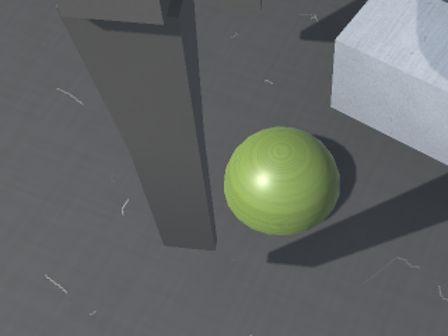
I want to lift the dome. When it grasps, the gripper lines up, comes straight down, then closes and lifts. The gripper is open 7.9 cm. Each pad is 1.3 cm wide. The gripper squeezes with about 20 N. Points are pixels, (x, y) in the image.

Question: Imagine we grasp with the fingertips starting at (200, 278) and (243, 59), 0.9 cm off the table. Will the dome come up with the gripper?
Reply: No
